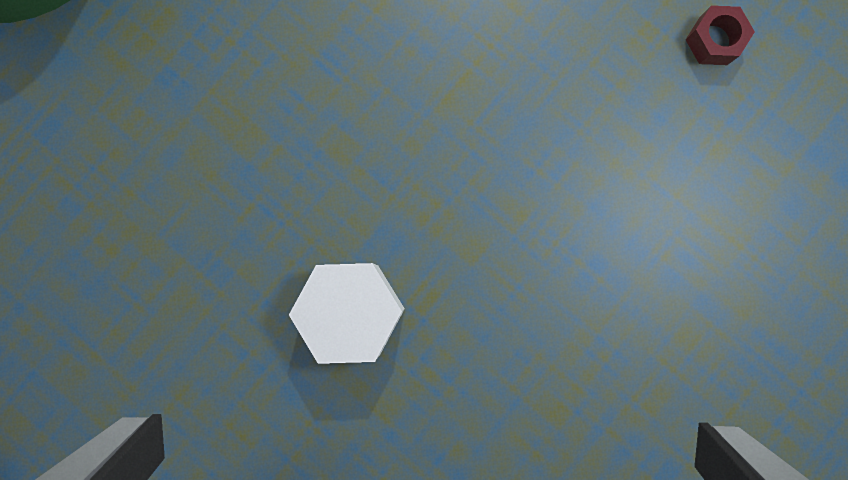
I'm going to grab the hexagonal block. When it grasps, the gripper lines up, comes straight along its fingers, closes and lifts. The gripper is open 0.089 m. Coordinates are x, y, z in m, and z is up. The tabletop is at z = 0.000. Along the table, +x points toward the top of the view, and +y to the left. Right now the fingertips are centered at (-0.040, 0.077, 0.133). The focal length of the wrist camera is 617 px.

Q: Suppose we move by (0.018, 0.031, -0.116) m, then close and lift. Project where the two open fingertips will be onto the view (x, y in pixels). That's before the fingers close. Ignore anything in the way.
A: (219, 305) and (468, 308)

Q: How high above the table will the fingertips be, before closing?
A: 0.017 m

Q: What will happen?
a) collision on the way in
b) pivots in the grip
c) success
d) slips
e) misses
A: c

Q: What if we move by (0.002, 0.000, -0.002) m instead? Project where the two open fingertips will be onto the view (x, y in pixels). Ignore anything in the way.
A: (168, 421) and (691, 429)

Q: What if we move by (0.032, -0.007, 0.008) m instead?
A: (193, 245) and (756, 251)

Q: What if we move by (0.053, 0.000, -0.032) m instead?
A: (231, 161) and (627, 165)
